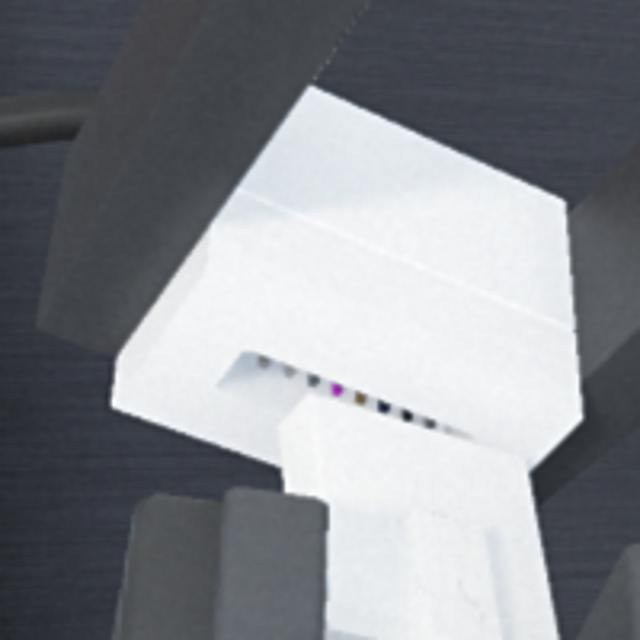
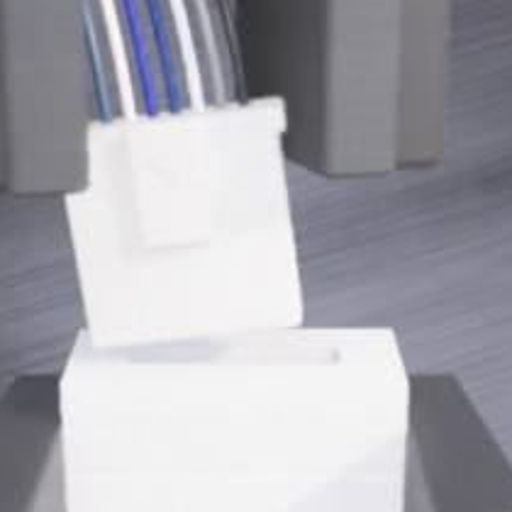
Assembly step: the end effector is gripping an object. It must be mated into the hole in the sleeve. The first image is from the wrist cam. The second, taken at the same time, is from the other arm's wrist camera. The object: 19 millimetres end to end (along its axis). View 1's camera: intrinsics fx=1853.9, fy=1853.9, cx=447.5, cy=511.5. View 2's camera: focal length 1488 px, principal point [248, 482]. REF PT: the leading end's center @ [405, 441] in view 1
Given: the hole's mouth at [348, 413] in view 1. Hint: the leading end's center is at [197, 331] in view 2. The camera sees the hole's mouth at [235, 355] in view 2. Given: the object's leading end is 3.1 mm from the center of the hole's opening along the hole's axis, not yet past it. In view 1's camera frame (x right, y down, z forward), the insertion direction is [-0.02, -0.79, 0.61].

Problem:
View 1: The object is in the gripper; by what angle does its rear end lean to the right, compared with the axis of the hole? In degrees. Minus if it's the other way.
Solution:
+7
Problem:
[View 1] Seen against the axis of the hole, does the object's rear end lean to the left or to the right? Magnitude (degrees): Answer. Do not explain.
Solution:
right, 7°
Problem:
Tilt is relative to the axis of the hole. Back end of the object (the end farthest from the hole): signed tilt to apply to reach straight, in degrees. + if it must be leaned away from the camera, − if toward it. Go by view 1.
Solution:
-4°
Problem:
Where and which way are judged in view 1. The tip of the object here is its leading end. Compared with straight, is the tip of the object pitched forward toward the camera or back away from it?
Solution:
The tip is pitched forward toward the camera.
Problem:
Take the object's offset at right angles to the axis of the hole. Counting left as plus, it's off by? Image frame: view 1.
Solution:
-4.2 mm
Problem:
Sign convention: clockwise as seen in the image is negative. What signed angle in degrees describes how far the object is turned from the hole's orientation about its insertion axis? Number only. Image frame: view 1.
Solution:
-3
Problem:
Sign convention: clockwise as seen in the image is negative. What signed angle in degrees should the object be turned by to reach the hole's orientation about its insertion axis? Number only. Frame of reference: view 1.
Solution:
3
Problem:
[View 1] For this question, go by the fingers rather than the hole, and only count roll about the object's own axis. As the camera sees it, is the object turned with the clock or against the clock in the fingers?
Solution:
with
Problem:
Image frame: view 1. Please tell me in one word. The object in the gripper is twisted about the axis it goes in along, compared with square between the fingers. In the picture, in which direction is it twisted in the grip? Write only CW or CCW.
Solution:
CW
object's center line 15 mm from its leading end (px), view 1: [430, 619]
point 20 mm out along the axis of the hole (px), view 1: [343, 638]
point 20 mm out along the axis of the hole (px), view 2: [234, 139]
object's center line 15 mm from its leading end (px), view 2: [172, 167]
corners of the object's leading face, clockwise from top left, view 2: [99, 335], [302, 312], [300, 326], [91, 350]
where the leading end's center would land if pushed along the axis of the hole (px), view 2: [198, 364]
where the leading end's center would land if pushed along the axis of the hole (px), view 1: [405, 408]
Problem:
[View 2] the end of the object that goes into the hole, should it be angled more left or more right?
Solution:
left
